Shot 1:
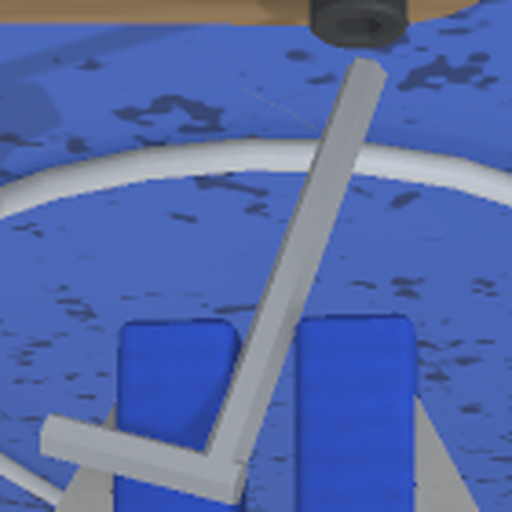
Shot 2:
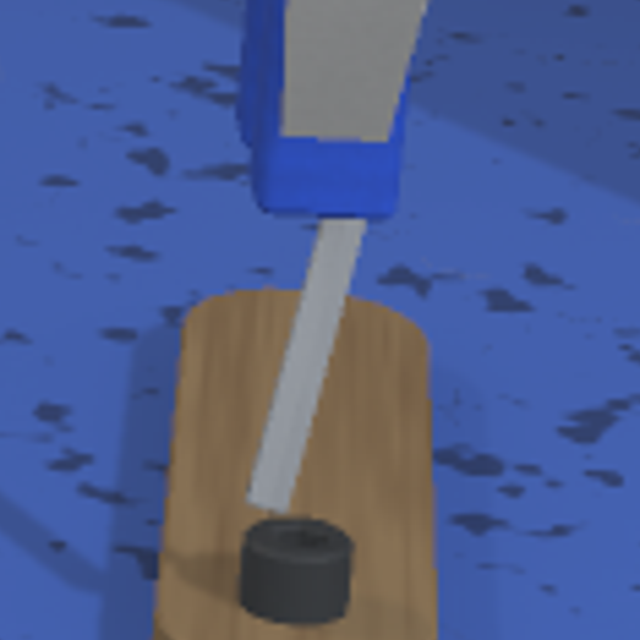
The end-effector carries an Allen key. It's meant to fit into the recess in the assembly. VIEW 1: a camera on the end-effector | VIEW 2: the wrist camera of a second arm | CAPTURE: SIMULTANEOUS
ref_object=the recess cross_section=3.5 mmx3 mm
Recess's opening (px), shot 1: x=358, y=29
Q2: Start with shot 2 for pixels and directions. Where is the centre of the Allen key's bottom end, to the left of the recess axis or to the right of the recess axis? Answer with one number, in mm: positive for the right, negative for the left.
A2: -2.4
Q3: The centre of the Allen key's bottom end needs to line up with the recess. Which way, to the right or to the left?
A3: Right
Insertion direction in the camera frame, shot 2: [-0.09, 0.97, 0.21]
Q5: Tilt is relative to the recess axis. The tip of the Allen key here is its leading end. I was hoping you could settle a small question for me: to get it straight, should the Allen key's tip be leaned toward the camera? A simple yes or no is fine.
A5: No
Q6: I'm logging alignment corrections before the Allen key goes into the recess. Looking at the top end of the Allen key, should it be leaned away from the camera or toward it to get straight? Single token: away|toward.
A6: toward
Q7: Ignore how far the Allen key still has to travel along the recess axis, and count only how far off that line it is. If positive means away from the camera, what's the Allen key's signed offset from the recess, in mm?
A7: -0.8 mm
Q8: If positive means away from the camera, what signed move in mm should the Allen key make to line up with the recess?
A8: +0.8 mm
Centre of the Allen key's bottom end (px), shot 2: x=264, y=508
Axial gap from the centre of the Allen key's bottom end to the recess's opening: 1.9 mm
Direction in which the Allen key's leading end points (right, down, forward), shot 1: [0.30, -0.85, 0.43]
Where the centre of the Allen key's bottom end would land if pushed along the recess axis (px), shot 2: x=262, y=536
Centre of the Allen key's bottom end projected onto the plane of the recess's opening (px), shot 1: x=368, y=44
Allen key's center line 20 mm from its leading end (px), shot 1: x=283, y=298
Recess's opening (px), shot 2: x=299, y=535
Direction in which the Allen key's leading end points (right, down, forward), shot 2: [-0.27, 0.96, -0.10]
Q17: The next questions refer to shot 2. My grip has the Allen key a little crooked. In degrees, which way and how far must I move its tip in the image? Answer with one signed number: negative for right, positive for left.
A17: -9.9°
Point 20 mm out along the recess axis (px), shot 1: x=360, y=294
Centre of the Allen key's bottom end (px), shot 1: x=368, y=68
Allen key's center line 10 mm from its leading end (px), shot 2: x=306, y=355
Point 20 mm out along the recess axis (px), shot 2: x=328, y=238
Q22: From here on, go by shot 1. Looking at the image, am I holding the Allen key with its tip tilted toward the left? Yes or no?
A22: No
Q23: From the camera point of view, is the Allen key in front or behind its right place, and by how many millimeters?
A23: Behind, 2.4 mm
